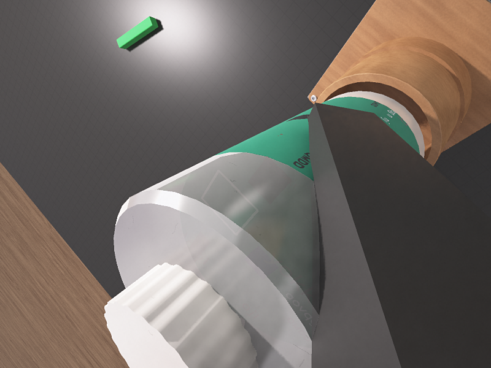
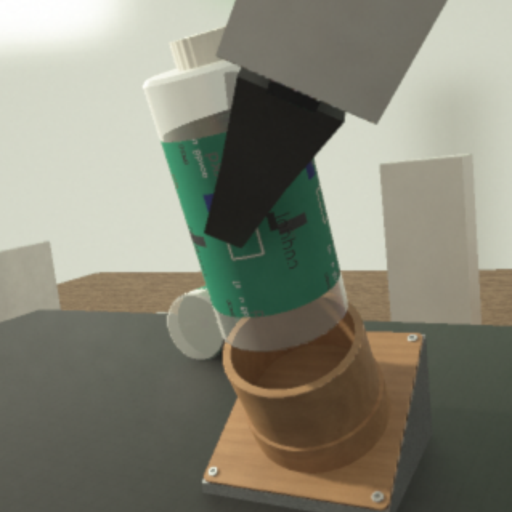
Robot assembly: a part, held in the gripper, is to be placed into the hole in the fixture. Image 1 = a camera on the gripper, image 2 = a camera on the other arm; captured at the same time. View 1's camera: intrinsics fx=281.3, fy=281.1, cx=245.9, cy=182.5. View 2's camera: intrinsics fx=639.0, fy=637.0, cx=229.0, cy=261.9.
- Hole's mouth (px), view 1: (366, 137)
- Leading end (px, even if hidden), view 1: (357, 150)
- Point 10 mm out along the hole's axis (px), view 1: (359, 146)
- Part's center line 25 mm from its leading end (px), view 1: (342, 166)
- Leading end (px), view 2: (284, 319)
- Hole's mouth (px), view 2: (291, 339)
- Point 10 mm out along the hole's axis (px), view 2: (285, 325)
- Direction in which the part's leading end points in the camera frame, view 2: [0.27, 0.90, 0.34]
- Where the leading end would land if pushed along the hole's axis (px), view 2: (292, 339)
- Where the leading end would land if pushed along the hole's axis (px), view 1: (367, 138)
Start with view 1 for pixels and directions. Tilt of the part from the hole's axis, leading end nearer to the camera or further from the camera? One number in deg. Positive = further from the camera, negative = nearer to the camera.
15
